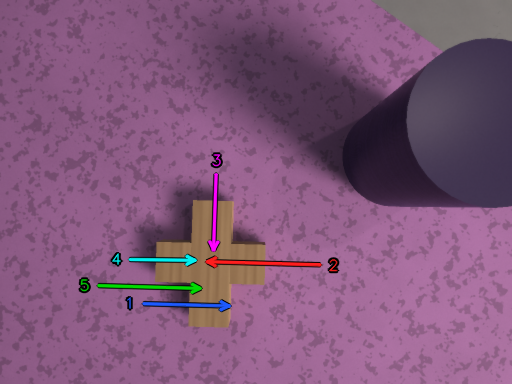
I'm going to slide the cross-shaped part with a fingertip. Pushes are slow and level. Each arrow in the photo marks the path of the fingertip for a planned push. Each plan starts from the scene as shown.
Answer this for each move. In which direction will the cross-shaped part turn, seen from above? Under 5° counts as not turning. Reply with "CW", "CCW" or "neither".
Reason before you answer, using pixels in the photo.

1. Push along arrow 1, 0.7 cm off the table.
Center of mass: [212, 261]
Path: [143, 303] to [228, 305]
Looking along the push, its line passes 2.7 cm right of the center of mass.
Pushing on the right turns it counterclockwise.
Answer: CCW

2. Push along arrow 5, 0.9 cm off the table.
Center of mass: [212, 261]
Path: [98, 285] to [200, 288]
Looking along the push, its line passes 1.6 cm right of the center of mass.
Pushing on the right turns it counterclockwise.
Answer: CCW
